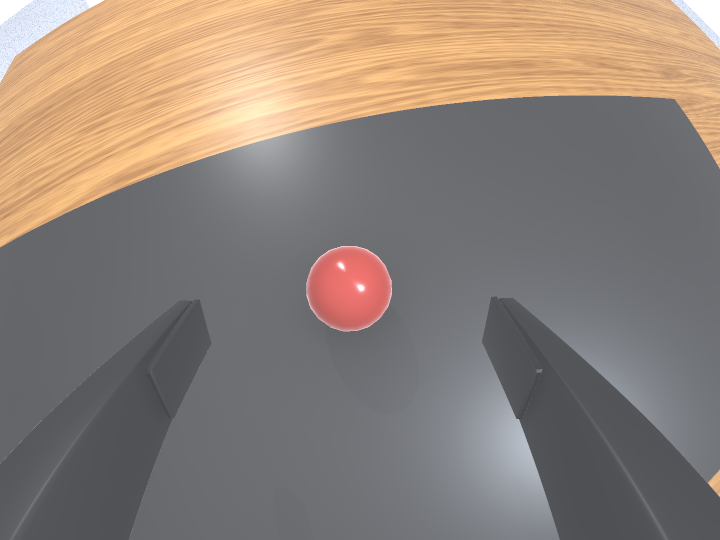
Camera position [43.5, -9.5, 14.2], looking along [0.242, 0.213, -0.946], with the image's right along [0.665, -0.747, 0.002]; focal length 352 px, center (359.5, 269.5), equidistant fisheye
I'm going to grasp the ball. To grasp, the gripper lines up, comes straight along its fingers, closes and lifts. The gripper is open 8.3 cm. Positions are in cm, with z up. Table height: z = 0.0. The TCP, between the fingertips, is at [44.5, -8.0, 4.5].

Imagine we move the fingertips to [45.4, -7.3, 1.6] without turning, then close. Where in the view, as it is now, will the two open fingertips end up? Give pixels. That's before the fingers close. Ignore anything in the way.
[240, 304] and [459, 302]

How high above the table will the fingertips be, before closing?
1.6 cm

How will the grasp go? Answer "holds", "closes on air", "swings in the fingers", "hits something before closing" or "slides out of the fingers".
holds
